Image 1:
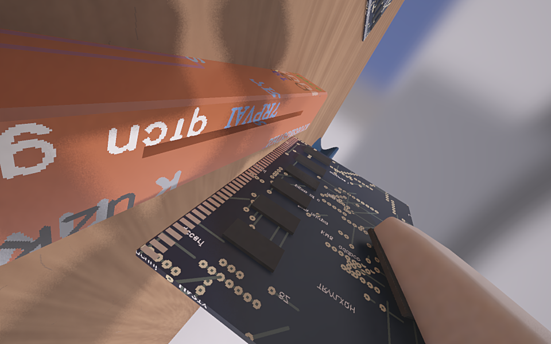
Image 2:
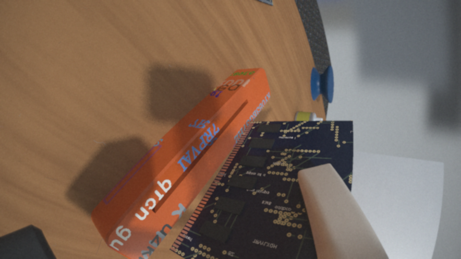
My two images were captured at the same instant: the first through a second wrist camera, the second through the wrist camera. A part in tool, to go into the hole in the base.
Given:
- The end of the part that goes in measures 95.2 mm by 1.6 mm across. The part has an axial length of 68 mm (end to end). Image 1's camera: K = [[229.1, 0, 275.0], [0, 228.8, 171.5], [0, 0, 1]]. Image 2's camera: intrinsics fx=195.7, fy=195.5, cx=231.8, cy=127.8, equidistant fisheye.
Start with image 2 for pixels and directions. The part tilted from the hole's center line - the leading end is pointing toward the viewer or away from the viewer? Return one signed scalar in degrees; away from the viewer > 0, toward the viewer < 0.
-1
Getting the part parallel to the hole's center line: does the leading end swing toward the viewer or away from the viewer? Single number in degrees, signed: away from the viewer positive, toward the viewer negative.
1
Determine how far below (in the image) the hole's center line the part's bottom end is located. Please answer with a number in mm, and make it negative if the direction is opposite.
14.8
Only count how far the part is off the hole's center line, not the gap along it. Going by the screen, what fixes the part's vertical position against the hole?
Bring it higher
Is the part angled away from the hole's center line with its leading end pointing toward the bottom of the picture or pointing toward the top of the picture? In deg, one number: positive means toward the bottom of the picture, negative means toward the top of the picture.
6
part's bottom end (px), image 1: [252, 166]
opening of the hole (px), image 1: [258, 123]
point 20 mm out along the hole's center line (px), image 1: [299, 153]
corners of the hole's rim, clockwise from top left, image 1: [148, 146], [302, 110], [300, 115], [146, 157]
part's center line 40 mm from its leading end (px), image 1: [348, 228]
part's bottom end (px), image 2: [217, 175]
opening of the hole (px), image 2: [208, 145]
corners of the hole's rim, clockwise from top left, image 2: [246, 99], [247, 103], [156, 211], [152, 208]
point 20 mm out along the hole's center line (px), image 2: [237, 151]
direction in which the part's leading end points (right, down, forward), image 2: [-0.83, 0.00, 0.55]
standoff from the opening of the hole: 9.9 mm
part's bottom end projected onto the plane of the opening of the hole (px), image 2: [204, 171]
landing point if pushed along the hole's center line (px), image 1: [232, 150]
